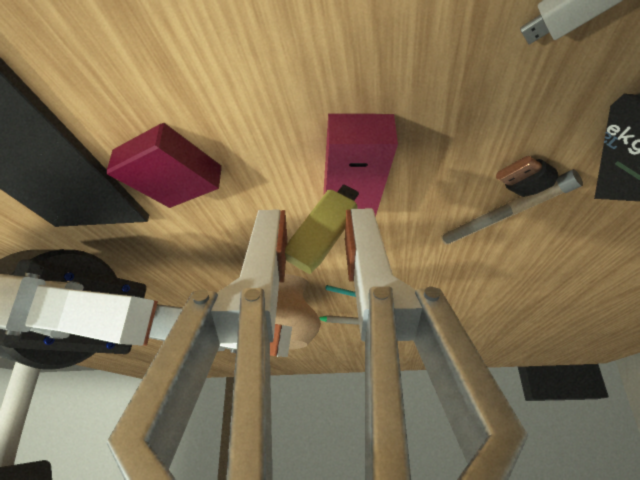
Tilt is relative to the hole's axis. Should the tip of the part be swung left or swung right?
It should be swung left.

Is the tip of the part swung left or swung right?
It's swung right.

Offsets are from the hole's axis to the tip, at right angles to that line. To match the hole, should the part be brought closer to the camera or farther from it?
Farther

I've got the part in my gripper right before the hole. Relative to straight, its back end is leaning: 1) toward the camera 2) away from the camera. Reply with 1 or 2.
1

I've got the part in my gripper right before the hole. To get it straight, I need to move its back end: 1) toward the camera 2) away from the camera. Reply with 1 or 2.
2

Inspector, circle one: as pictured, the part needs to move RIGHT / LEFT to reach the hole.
Right

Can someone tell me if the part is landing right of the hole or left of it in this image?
It's landing left of it.

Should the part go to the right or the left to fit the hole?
It should go to the right.
